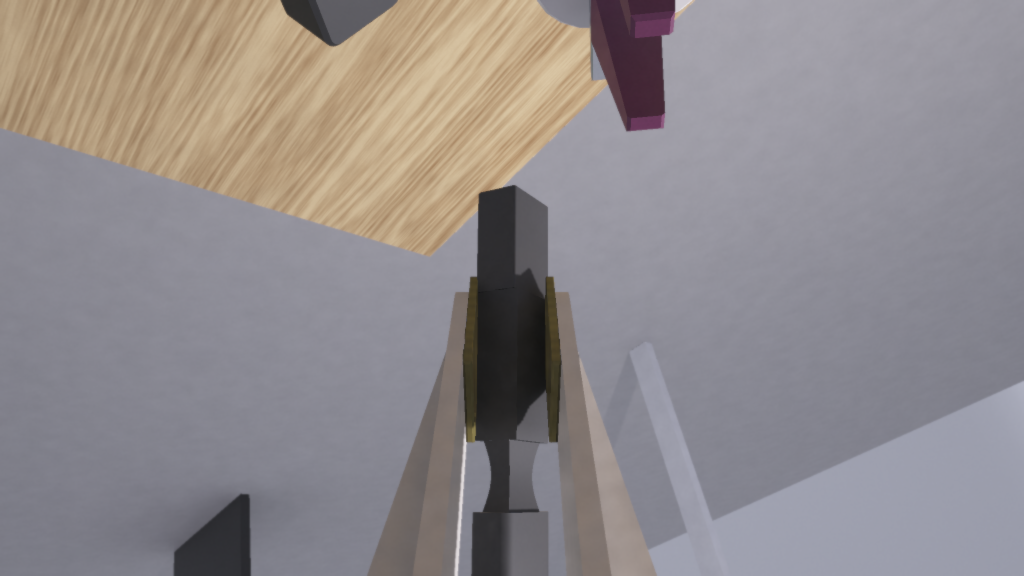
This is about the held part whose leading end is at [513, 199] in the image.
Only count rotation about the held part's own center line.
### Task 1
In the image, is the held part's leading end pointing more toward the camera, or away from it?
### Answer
Away
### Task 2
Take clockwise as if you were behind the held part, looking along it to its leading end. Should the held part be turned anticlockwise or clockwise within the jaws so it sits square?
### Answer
Clockwise
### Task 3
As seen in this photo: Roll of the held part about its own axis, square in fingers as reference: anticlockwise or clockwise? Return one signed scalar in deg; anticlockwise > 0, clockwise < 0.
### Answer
+31
